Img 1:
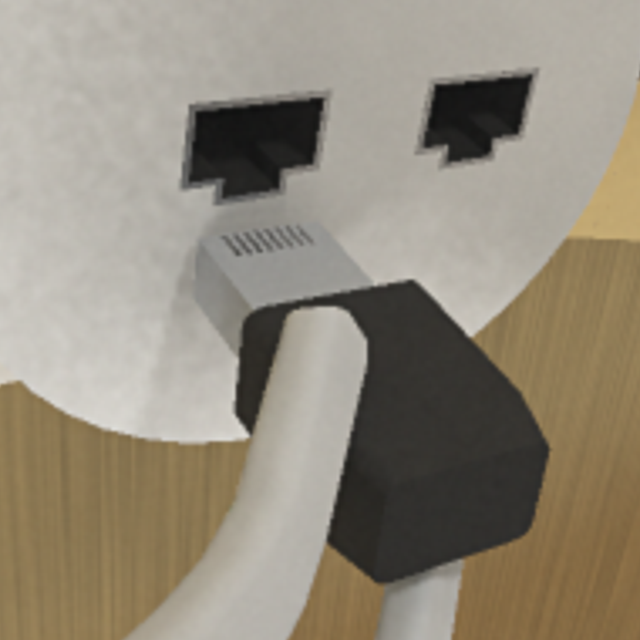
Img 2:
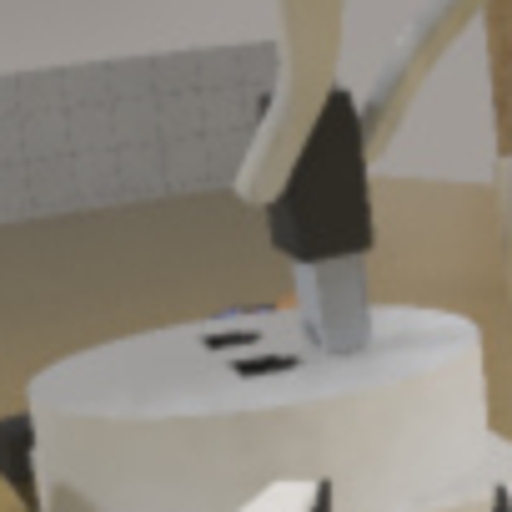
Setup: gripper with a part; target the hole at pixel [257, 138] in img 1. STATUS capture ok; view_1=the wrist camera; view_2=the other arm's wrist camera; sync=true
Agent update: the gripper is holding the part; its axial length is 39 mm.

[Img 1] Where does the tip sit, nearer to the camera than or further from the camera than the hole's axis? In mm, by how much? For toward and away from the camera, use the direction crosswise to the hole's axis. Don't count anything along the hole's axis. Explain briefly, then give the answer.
Img 1: tip at [255, 257], hole at [257, 138]
Img 2: tip at [334, 343], hole at [260, 366]
Let g be the gap along the axis, d the offset away from img 1's camera, and s the offset to the right in img 1
s ≈ -7.6 mm
In img 1 it looks 7.8 mm out along the axis: 0.67 g + 0.74 d + 0.03 s = 7.8
In img 2 it looks 2.0 mm out along the axis: 0.98 g + 0.17 d + 0.13 s = 2.0
Solving: g = 1.4 mm, d = 9.6 mm
Answer: Further, 9.6 mm
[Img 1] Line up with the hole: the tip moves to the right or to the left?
Right
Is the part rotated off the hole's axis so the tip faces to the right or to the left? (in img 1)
Right
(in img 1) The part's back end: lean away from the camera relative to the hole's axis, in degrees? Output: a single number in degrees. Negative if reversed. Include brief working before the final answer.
If it were straight, the part would be seen about 45° from end-on
It's seen about 41° from end-on
Its back end leans 45 - 41 = 4° nearer to the camera, so its tip points further from the camera
Answer: -4
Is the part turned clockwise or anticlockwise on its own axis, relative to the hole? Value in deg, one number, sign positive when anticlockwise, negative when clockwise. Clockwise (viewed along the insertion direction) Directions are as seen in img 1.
+1
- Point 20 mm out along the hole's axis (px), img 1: [378, 257]
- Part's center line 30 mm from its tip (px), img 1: [410, 447]
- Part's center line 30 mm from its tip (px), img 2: [310, 150]
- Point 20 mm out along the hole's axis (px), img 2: [243, 234]
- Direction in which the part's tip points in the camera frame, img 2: [0.11, 0.94, 0.33]
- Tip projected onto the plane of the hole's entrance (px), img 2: [335, 351]
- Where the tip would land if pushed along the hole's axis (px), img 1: [248, 250]
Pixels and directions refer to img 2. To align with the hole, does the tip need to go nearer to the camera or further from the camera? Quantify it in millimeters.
Nearer, 3.6 mm
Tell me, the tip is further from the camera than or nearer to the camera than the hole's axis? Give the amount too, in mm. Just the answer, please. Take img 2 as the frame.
Further, 3.6 mm
